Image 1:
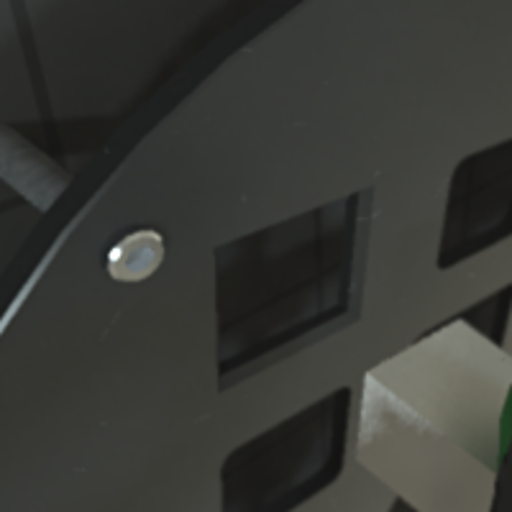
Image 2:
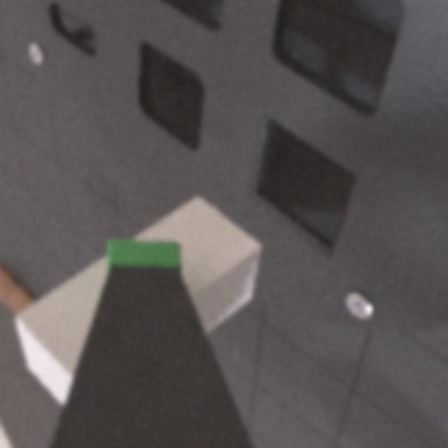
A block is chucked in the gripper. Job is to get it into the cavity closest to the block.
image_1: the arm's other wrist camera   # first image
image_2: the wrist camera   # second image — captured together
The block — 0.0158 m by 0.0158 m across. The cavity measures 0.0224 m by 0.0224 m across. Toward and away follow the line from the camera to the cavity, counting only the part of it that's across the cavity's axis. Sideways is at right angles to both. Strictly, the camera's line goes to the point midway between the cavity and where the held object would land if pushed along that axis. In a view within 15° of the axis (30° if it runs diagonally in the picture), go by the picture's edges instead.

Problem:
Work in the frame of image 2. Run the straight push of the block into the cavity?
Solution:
Yes. It's lined up and straight, so guide it straight in.
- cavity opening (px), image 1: (296, 288)
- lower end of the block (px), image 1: (406, 387)
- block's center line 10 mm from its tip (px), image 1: (463, 431)
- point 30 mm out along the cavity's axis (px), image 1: (458, 411)
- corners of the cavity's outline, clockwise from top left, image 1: (224, 252), (366, 195), (354, 316), (226, 382)
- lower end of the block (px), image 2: (226, 247)
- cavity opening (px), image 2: (296, 187)
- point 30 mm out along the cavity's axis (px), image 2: (190, 261)
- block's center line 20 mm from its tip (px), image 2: (146, 305)
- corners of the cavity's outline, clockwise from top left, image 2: (264, 119), (350, 178), (326, 253), (251, 195)
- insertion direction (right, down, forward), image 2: [0.69, -0.48, 0.54]
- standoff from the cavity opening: 2.27 cm
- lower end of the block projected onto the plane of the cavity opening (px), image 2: (303, 193)
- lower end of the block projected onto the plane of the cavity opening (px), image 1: (284, 294)

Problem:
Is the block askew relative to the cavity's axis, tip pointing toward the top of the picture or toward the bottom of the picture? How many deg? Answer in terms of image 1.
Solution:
0°
